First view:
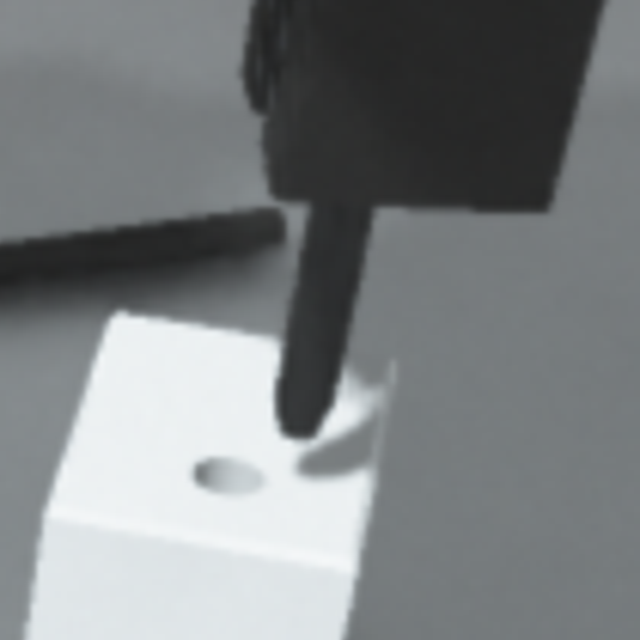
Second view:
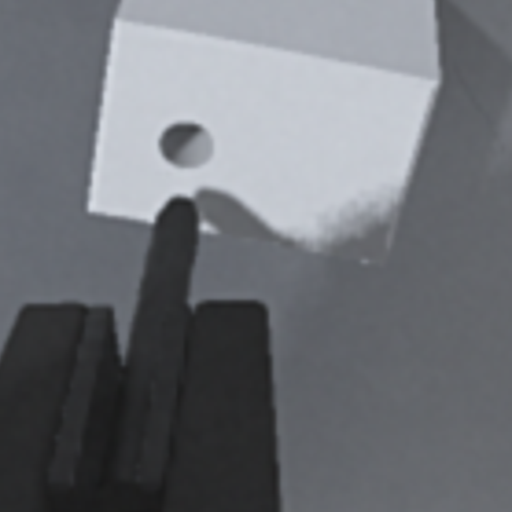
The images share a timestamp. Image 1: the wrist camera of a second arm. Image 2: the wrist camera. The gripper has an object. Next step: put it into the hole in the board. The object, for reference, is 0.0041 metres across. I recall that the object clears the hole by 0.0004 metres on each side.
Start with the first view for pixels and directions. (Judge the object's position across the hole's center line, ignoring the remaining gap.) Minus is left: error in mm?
3.9 mm
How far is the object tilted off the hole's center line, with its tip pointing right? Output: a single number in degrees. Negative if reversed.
0
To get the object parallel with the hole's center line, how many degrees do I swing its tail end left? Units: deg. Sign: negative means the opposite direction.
0
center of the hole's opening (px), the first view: [227, 476]
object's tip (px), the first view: [297, 430]
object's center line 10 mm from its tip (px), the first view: [323, 298]
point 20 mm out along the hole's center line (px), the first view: [277, 210]
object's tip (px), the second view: [181, 207]
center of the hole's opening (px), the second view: [186, 145]
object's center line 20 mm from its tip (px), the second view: [152, 353]
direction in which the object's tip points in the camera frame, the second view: [0.00, -0.70, 0.72]
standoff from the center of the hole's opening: 4.1 mm
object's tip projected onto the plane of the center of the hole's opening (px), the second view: [186, 182]
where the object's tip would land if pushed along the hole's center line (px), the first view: [287, 482]
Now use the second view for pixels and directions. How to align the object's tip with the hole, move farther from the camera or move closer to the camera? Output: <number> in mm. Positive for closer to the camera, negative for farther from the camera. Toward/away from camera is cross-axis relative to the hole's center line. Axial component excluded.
+3.9
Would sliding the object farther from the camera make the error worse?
Yes
